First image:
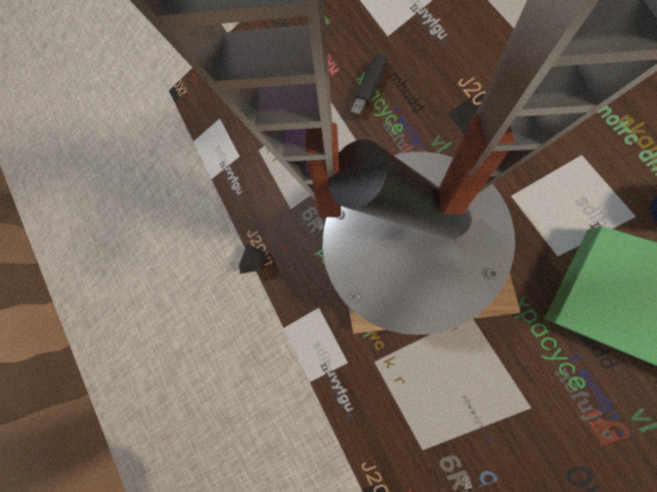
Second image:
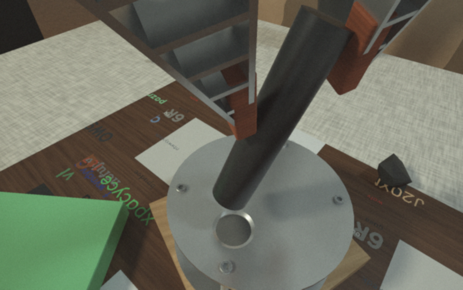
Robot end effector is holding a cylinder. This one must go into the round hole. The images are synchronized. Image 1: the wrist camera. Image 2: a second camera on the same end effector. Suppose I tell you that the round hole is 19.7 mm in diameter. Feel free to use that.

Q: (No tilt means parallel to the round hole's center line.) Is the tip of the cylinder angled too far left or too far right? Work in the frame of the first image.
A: Too far right
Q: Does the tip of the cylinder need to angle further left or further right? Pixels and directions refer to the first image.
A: Further left
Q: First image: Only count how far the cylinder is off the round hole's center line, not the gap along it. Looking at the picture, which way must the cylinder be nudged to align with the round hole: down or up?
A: Up
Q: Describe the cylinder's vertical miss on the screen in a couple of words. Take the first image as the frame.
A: Too far down
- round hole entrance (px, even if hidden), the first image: (448, 214)
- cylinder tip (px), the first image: (451, 220)
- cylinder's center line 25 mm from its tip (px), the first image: (434, 212)
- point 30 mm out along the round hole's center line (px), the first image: (451, 203)
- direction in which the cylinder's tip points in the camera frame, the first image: [0.63, 0.07, 0.77]
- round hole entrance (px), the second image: (233, 227)
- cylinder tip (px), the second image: (230, 194)
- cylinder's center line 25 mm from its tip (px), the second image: (249, 160)
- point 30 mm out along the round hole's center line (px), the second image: (236, 195)
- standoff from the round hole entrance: 21.4 mm
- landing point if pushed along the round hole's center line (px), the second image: (229, 217)
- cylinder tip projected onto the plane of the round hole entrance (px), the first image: (448, 226)
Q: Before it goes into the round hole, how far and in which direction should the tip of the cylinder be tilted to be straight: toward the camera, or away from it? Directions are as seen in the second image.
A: 7° away from the camera
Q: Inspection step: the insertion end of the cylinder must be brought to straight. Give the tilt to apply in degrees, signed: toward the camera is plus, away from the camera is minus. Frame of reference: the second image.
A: -7°
